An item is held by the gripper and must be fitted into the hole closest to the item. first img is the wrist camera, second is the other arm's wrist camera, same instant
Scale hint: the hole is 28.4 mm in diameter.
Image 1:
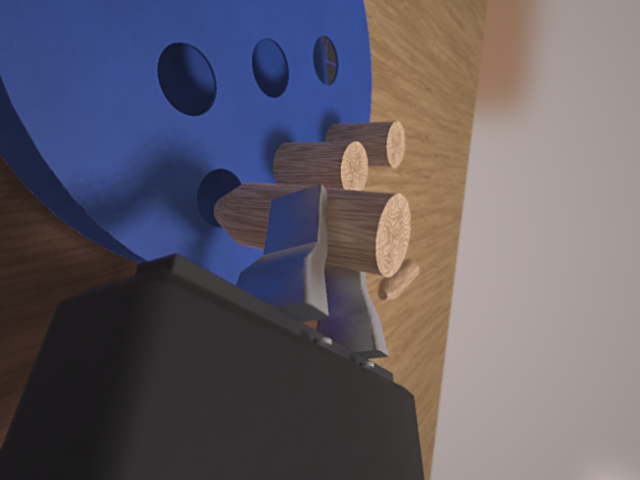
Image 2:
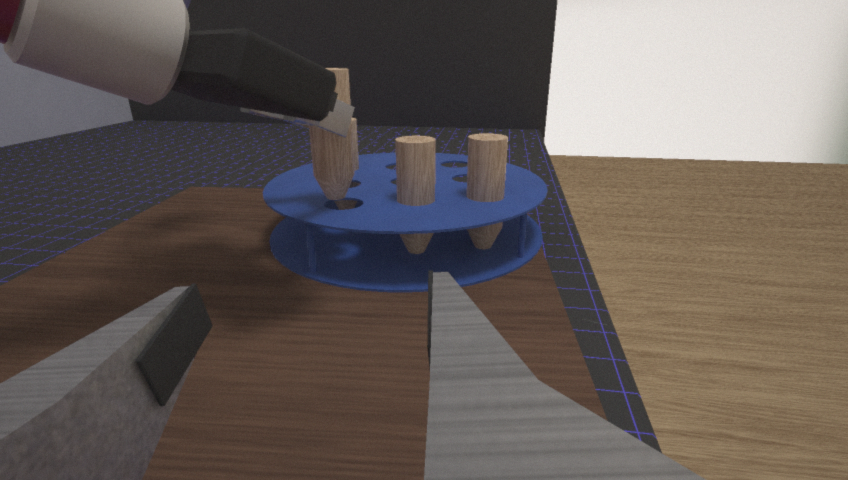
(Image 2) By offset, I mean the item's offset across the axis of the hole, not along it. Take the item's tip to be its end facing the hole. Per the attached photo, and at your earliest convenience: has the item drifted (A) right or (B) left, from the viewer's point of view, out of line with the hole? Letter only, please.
B
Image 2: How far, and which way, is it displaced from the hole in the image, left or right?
5.1 mm left
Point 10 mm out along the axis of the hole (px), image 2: (342, 190)
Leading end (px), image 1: (224, 210)
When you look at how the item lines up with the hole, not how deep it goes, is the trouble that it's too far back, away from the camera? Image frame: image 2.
No
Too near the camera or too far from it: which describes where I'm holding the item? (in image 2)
Too near the camera.
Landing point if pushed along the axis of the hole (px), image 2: (336, 205)
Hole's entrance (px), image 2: (343, 203)
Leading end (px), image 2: (336, 197)
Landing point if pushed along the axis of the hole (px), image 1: (216, 209)
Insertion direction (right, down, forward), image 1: [-0.82, -0.14, 0.56]
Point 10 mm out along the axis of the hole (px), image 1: (236, 200)
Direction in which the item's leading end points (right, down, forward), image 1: [-0.82, -0.14, 0.56]
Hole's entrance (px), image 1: (222, 198)
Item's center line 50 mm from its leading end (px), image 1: (310, 223)
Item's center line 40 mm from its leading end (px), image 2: (331, 140)
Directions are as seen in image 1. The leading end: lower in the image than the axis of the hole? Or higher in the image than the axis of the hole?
Lower
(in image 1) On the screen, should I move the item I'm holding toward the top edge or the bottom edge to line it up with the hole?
top
